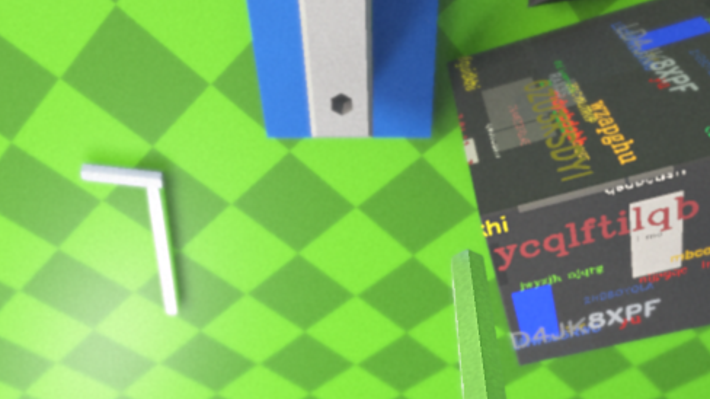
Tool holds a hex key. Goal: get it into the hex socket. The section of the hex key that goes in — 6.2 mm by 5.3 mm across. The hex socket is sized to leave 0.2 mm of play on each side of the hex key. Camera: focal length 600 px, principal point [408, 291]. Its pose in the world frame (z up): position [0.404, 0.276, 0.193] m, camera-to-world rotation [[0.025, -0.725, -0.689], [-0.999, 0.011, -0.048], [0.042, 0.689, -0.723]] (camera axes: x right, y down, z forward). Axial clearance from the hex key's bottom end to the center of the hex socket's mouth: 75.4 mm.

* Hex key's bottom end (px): [467, 262]
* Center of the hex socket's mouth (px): [341, 104]
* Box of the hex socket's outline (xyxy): [330, 93, 352, 115]
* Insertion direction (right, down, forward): [-0.04, -0.69, 0.72]
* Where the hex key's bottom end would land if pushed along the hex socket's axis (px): [434, 70]
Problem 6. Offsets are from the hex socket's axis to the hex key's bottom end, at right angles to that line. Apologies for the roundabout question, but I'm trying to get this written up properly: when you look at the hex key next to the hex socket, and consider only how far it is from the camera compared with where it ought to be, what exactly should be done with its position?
Move it farther from the camera
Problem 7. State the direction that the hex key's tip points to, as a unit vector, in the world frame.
[-0.07, -0.04, -1.00]
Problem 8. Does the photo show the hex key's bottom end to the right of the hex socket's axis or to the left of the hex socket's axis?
Right
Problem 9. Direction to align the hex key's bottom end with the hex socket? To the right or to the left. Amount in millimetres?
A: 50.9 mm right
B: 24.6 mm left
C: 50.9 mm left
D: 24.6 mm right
B
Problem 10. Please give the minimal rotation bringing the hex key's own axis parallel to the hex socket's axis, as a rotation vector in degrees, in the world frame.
[3, -4, 0]
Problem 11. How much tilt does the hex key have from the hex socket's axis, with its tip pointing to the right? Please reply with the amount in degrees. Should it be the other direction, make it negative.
2
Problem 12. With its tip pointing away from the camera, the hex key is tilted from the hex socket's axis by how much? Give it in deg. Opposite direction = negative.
4
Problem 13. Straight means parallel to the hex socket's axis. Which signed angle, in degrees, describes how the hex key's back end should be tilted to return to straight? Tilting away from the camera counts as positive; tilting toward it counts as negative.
+4°
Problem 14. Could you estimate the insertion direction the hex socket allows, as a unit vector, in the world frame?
[0.00, 0.00, -1.00]
